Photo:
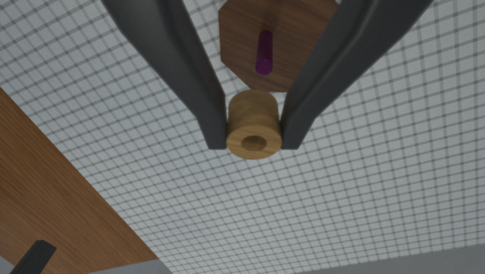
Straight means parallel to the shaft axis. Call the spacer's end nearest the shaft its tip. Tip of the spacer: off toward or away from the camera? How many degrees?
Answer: Toward, 15°
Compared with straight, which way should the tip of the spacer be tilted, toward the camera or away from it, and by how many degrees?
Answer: Away from the camera, 15°
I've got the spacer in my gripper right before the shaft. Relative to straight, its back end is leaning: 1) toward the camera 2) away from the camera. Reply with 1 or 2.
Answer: 2
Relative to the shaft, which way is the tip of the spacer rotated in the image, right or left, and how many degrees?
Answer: Left, 5 degrees
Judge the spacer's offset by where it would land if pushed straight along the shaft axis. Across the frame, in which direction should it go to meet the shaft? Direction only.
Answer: right
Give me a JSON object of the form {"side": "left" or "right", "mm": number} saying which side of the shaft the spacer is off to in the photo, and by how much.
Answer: {"side": "left", "mm": 4}
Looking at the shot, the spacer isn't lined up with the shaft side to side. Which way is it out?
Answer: Left
